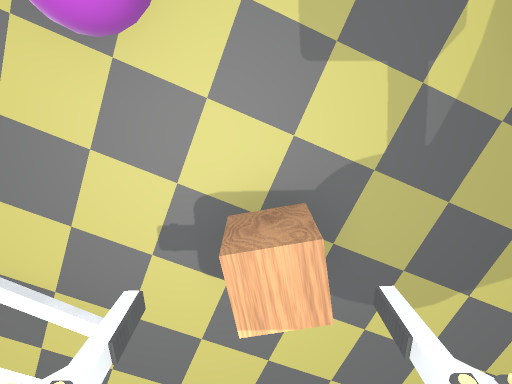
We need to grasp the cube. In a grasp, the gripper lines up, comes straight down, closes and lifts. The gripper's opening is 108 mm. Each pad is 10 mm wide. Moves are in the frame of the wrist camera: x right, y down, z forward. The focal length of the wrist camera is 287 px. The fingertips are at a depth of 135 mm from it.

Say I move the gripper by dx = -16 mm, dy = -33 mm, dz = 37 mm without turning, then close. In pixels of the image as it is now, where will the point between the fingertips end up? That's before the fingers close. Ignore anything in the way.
(232, 219)

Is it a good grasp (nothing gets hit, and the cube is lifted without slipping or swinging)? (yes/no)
no

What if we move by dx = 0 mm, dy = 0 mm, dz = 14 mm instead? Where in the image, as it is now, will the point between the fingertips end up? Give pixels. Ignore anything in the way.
(259, 287)

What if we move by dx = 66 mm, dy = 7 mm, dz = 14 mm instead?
(385, 300)

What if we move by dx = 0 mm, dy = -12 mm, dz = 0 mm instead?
(259, 271)

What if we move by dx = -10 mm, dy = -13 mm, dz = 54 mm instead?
(243, 248)

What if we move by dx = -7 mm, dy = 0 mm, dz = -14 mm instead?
(243, 309)

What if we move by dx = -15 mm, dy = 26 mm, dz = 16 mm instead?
(230, 336)
